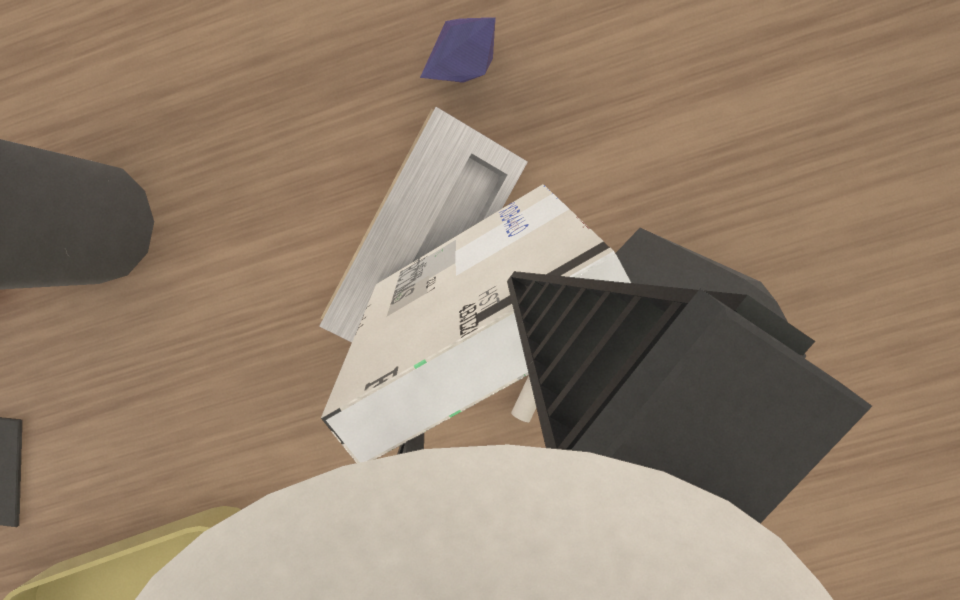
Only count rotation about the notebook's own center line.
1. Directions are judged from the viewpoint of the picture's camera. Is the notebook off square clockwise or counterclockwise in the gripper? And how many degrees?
clockwise, 26°
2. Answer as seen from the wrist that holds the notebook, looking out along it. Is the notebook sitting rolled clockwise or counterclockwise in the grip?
clockwise
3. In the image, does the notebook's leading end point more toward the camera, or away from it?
away
